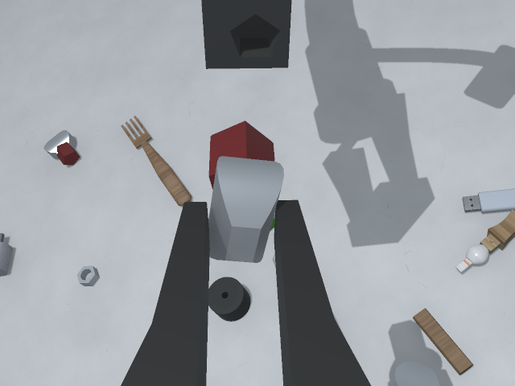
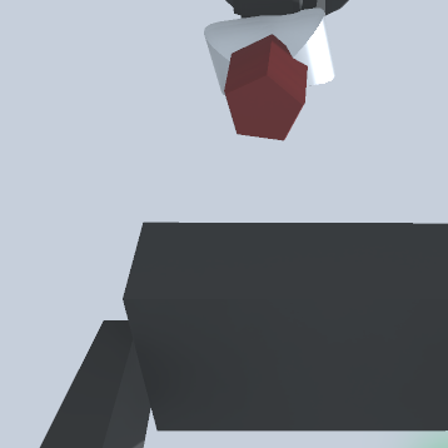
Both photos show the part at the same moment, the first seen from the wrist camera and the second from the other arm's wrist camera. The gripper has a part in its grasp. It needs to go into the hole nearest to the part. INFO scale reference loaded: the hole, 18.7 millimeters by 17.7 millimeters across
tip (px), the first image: (240, 145)
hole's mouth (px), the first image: (255, 38)
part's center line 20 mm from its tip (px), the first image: (241, 193)
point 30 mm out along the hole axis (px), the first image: (258, 83)
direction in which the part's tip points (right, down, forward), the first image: [-0.03, -0.70, 0.71]
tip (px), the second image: (263, 110)
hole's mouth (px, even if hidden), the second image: (232, 279)
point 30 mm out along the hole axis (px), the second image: (247, 174)
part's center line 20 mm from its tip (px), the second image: (269, 65)
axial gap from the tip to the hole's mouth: 62 mm
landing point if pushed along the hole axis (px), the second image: (237, 305)
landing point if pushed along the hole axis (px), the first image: (238, 38)

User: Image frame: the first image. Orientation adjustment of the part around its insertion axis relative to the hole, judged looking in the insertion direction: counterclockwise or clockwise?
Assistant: counterclockwise

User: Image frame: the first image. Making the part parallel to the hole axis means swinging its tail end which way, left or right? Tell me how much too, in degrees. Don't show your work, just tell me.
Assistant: 0 deg

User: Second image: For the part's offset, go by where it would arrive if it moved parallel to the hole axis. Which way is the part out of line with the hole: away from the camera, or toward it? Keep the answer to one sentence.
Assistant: It is out of line away from the camera.

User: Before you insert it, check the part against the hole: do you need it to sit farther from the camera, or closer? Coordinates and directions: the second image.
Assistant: Closer
